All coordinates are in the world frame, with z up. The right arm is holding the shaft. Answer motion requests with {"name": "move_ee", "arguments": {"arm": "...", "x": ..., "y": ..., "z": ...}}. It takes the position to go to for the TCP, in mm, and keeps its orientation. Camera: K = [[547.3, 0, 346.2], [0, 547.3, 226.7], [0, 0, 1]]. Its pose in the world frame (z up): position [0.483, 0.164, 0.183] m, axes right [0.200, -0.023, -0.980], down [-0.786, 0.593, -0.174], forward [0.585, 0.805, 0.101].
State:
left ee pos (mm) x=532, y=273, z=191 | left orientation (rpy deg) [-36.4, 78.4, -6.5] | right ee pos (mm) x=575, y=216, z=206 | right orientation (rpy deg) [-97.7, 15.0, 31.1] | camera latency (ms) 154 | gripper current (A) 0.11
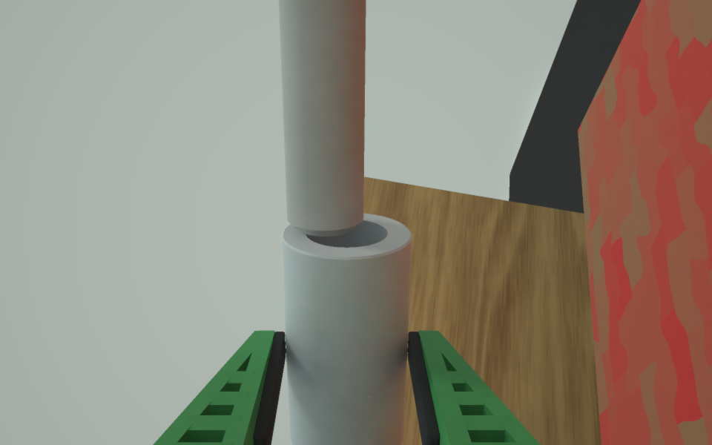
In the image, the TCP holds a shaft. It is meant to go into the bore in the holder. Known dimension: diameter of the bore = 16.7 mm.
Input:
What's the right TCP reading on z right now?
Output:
206 mm
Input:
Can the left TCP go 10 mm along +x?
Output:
{"name": "move_ee", "arguments": {"arm": "left", "x": 542, "y": 273, "z": 191}}
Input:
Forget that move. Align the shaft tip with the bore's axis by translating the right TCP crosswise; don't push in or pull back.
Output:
{"name": "move_ee", "arguments": {"arm": "right", "x": 573, "y": 214, "z": 201}}
